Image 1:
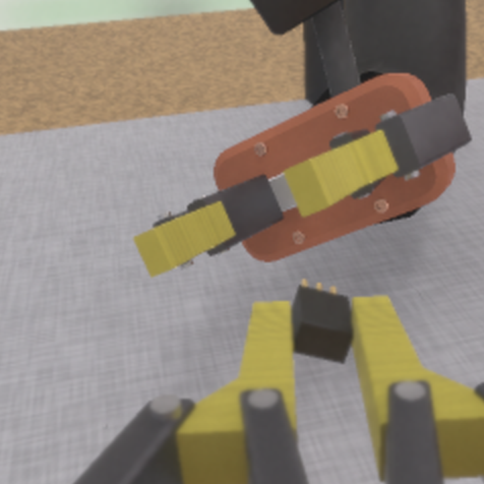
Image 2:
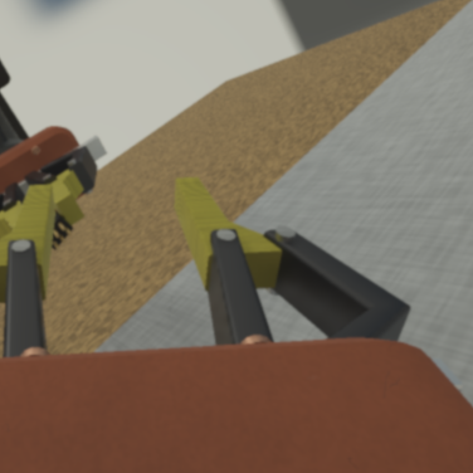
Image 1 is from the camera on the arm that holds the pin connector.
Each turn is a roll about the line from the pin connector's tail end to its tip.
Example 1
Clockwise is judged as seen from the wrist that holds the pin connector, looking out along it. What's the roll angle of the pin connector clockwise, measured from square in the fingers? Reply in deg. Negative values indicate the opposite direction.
18
